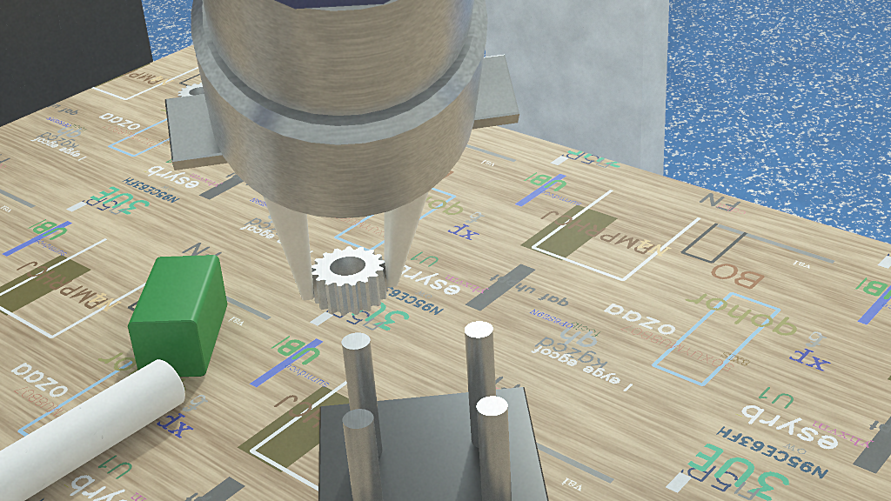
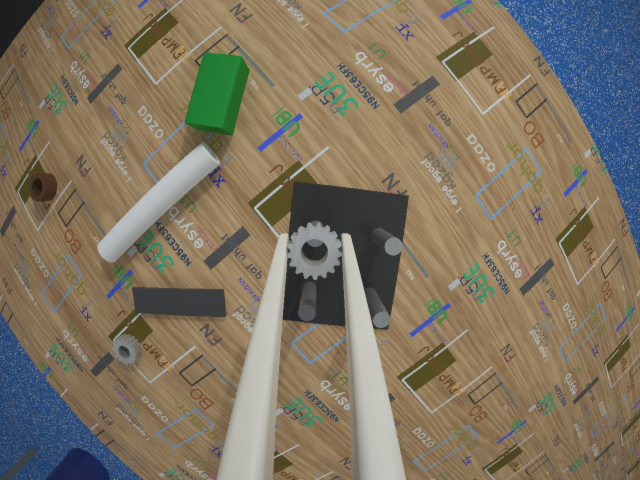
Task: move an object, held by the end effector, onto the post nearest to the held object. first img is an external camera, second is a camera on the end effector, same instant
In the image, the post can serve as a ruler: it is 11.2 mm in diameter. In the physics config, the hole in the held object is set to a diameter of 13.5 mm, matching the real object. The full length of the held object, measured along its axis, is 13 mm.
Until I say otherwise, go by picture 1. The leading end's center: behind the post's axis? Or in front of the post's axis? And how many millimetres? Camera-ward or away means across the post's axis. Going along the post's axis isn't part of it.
3 mm in front

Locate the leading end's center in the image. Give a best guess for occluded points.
(351,294)

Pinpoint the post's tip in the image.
(355,341)

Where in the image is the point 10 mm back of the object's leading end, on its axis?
(348,272)

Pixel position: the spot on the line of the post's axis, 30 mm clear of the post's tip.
(348,276)

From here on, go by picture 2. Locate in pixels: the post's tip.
(315,237)

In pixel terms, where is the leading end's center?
(314,248)

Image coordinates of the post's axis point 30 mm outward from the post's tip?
(314,245)

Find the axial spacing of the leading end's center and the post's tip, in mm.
23

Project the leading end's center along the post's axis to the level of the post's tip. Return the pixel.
(315,241)

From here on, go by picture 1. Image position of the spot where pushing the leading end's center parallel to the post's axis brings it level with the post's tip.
(357,344)
